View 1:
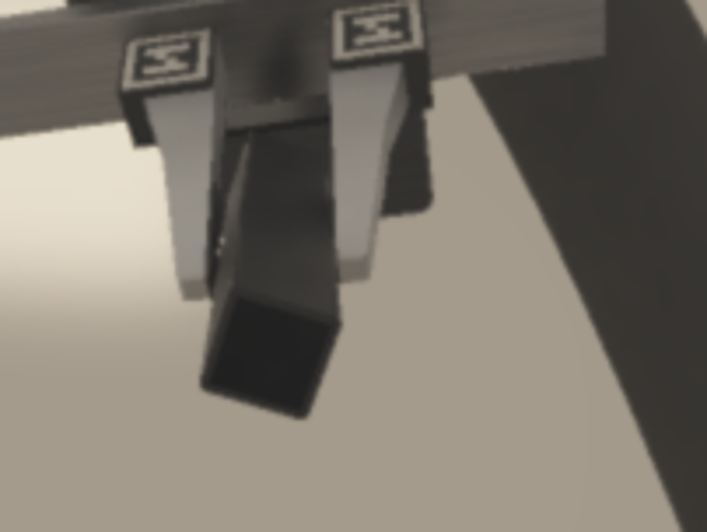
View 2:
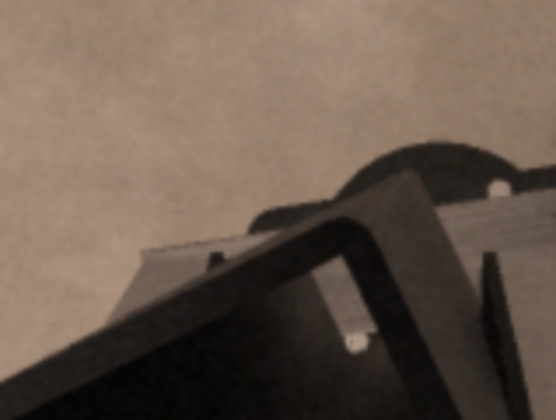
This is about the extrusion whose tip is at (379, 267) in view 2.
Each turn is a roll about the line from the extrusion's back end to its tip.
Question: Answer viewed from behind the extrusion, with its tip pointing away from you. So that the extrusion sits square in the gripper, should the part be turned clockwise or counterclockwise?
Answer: clockwise

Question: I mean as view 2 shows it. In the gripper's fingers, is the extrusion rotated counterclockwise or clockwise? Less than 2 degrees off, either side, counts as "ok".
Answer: counterclockwise

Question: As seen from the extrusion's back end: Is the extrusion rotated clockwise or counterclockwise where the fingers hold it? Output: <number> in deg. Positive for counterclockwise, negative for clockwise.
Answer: +26

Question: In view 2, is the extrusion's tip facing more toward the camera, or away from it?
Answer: away

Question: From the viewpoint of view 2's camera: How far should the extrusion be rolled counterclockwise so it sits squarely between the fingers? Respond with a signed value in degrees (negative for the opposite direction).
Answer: -26
